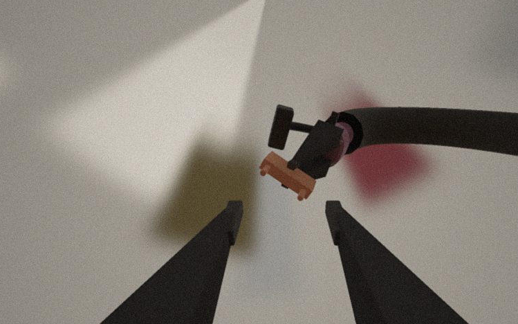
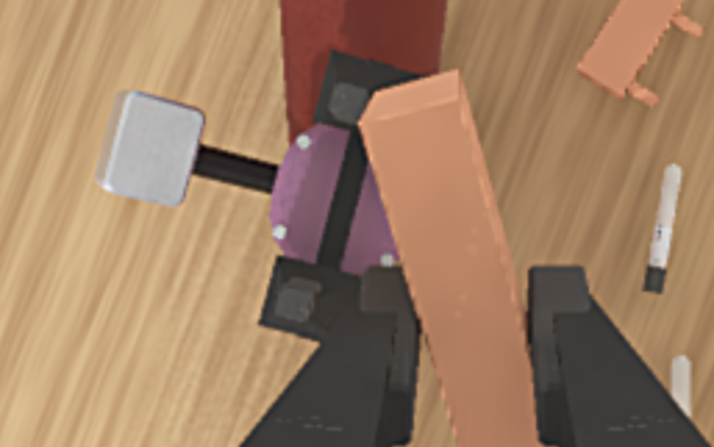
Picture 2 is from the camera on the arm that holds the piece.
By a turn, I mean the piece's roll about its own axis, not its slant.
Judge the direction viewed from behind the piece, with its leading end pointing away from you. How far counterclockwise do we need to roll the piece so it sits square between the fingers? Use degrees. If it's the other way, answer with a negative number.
-15
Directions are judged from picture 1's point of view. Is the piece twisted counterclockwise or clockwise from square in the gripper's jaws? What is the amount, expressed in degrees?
15° clockwise
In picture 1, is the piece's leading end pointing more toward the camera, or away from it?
Toward
